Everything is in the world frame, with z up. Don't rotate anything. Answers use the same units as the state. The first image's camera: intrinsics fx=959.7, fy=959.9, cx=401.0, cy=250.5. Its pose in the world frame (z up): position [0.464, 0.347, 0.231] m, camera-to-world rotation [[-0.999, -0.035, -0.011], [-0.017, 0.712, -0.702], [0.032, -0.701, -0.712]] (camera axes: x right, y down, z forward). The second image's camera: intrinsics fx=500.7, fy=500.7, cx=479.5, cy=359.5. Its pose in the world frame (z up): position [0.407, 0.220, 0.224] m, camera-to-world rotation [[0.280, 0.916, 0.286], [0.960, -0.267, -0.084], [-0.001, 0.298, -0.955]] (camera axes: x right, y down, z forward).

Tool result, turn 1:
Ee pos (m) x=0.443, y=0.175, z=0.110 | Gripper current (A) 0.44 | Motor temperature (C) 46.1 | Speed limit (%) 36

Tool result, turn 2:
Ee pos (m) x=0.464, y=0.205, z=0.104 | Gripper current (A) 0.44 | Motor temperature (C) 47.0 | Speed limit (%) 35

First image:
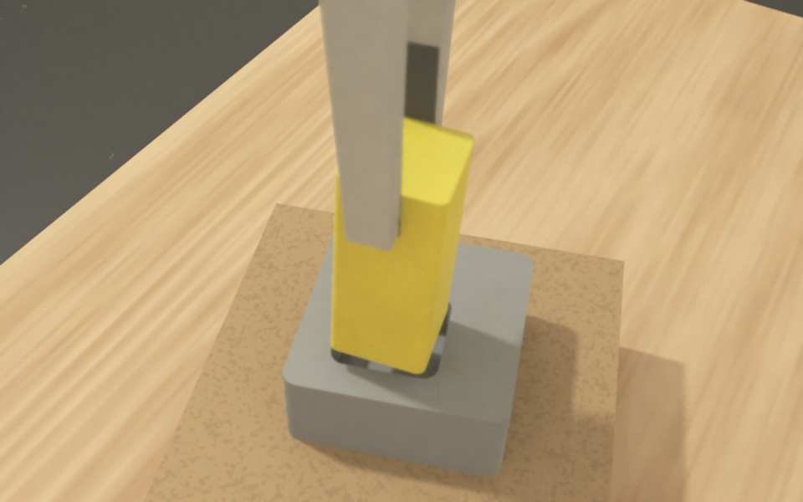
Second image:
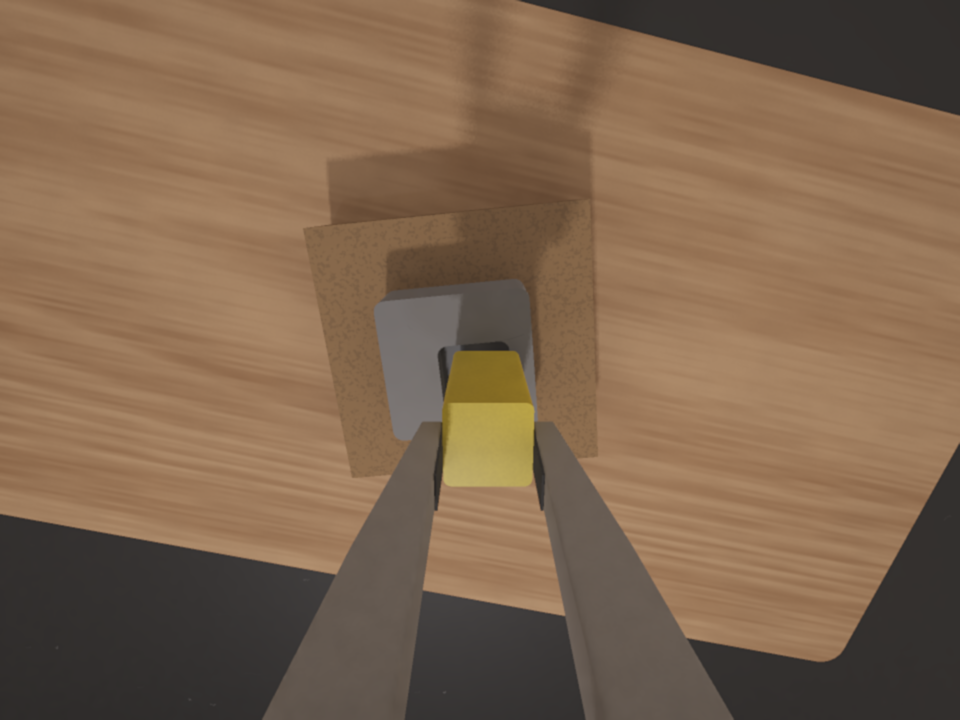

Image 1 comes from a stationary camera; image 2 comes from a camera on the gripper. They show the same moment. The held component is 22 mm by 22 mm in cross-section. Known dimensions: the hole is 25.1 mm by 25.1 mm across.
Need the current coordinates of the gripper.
x=0.464, y=0.205, z=0.104

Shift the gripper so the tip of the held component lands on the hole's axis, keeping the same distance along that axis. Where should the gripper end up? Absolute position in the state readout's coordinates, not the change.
x=0.463, y=0.202, z=0.104

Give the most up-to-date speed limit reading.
35%

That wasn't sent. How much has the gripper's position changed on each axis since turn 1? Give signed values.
x=0.021, y=0.030, z=-0.006
